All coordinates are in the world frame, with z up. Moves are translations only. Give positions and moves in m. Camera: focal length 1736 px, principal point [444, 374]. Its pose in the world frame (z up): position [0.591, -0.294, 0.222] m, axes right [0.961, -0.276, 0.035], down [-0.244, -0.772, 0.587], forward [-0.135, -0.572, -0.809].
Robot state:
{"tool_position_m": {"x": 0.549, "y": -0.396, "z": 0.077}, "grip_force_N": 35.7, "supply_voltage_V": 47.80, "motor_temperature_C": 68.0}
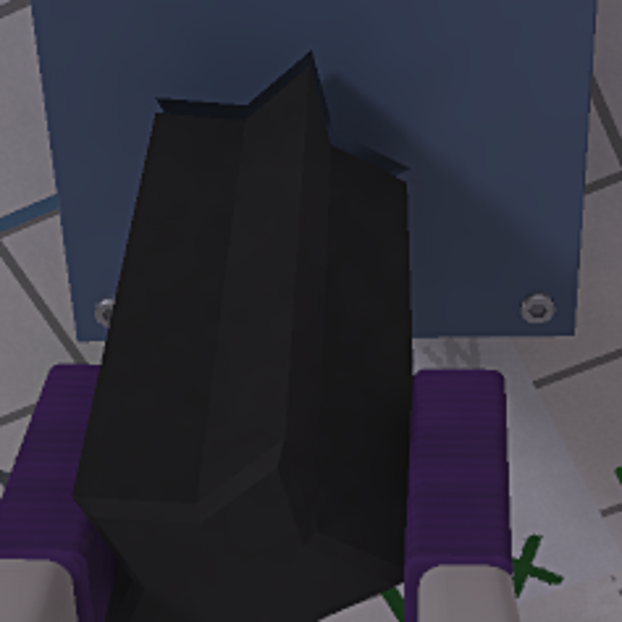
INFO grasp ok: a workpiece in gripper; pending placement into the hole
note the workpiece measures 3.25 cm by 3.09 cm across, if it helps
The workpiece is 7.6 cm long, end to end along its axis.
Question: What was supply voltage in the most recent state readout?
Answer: 47.80 V
